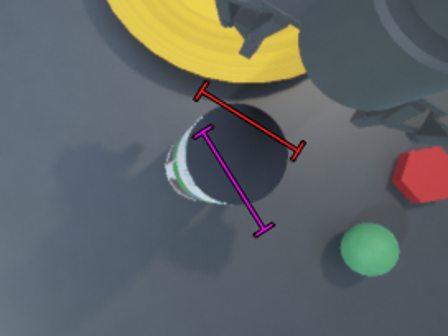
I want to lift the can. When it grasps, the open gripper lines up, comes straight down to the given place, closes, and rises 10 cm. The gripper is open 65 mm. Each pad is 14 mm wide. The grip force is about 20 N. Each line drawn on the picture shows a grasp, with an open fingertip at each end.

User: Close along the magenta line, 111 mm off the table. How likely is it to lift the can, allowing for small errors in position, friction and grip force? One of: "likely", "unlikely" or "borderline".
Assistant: unlikely
